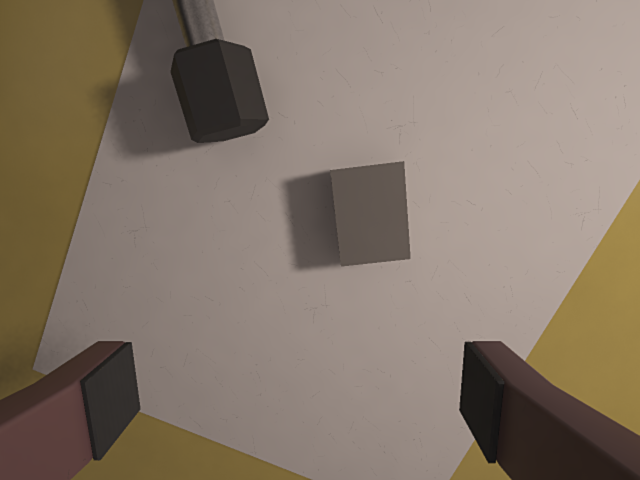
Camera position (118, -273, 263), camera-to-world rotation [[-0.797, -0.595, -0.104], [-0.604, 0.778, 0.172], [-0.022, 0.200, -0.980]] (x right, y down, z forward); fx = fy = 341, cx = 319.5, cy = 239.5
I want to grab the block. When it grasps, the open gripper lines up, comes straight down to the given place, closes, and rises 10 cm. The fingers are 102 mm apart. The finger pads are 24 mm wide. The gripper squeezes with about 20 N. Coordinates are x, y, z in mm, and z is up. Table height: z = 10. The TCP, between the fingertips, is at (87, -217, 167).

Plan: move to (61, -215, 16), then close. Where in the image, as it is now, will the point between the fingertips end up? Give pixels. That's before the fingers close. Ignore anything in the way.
(341, 279)

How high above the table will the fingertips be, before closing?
6 mm

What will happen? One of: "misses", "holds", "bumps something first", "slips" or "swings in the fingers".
misses
